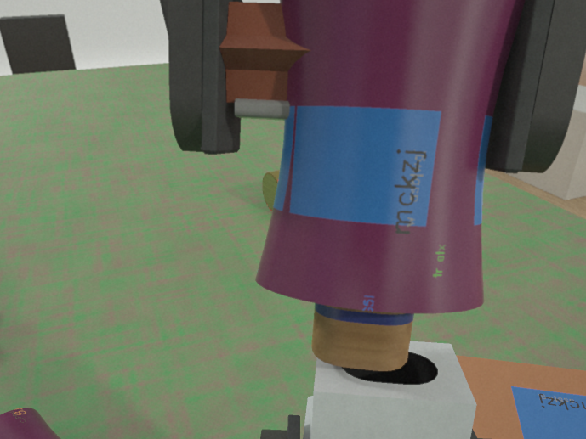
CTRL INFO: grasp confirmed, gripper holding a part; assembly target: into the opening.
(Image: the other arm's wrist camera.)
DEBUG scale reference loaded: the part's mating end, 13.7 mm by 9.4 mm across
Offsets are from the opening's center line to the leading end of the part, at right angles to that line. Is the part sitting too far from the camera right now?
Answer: No
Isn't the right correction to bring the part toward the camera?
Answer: No
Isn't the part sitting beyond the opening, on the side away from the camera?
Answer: No
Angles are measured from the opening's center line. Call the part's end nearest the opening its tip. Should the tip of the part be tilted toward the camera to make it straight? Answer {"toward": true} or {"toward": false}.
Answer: {"toward": false}
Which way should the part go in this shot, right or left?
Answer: It should go right.
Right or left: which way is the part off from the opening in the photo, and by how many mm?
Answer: Left, 4.3 mm
